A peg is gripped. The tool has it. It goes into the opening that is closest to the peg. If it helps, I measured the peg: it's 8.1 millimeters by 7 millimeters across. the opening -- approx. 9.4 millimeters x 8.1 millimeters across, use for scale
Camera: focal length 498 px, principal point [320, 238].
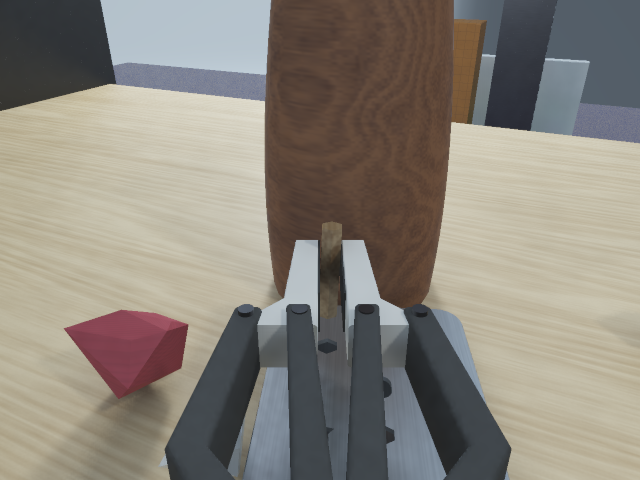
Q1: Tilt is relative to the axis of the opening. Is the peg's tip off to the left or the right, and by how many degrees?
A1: The left, 2.1°

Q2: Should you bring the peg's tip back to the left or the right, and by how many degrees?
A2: The right, 2.1°

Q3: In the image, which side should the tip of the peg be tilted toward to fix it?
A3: Right

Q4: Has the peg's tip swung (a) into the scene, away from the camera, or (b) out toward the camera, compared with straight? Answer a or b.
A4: b

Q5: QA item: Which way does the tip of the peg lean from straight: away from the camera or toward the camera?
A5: The tip leans 3.1° toward the camera.

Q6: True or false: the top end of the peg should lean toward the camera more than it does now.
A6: True
